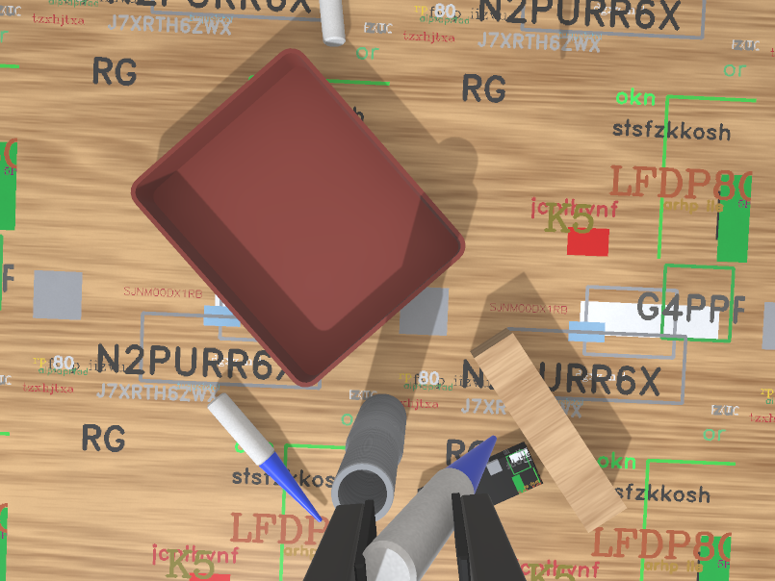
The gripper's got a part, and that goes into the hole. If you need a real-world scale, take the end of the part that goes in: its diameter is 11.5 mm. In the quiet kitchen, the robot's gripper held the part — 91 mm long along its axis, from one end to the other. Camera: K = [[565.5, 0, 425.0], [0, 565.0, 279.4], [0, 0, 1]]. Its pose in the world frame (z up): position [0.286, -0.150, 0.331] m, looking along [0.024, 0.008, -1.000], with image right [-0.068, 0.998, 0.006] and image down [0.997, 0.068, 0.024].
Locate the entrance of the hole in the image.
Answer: [362, 493]

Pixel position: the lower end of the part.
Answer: [493, 438]

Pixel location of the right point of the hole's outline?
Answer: [387, 493]

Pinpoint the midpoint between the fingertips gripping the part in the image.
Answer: [414, 520]

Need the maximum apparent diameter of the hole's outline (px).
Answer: 49 px

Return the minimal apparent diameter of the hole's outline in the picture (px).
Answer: 48 px

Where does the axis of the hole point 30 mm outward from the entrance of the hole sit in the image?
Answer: [352, 530]

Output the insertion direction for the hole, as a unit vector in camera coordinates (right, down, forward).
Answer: [-0.01, -0.02, 1.00]

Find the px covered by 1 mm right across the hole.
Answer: 2.6

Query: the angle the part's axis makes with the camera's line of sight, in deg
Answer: 22°

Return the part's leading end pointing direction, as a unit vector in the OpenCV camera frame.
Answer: [0.35, -0.03, 0.94]

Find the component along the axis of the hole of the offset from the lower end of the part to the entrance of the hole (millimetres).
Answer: 18.6 mm

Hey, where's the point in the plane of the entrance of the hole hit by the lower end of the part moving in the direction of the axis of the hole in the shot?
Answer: [487, 423]

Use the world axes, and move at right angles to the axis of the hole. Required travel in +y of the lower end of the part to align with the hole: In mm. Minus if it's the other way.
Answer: -45.8

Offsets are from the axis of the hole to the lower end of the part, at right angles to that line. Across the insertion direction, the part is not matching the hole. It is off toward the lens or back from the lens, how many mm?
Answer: Toward the lens, 26.2 mm.

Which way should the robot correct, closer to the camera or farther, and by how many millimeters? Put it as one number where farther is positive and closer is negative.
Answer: +26.2 mm

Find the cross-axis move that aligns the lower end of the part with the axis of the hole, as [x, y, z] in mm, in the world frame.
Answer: [30.2, -45.8, 0.0]

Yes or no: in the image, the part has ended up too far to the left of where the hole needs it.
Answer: No

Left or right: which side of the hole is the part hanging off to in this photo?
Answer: right

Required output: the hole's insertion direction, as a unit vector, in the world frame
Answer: [0.00, 0.00, -1.00]

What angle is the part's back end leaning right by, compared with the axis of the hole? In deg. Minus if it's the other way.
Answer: -21

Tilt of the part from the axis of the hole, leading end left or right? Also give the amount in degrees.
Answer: Right, 21°
